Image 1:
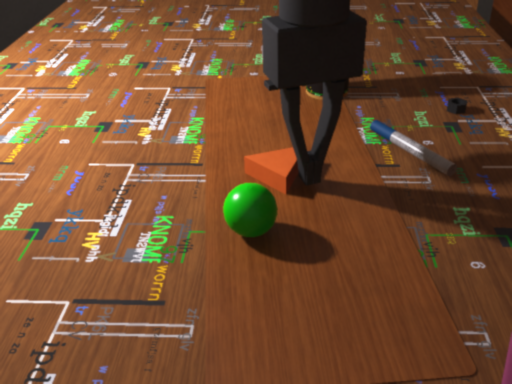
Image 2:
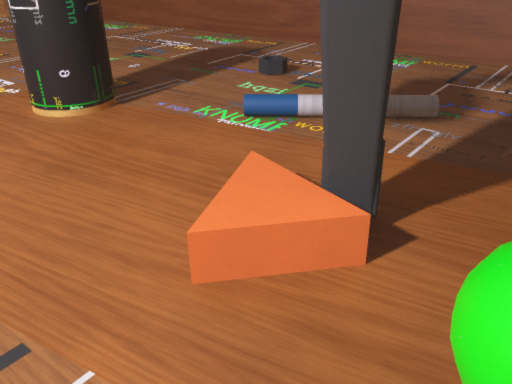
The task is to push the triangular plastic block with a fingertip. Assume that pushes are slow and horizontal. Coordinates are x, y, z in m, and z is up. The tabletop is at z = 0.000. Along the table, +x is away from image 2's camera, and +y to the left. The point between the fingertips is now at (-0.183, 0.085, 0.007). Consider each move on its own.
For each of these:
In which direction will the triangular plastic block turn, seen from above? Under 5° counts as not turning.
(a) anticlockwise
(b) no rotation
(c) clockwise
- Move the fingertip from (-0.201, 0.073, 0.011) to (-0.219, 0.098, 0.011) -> c
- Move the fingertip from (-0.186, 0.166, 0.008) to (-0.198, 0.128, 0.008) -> b
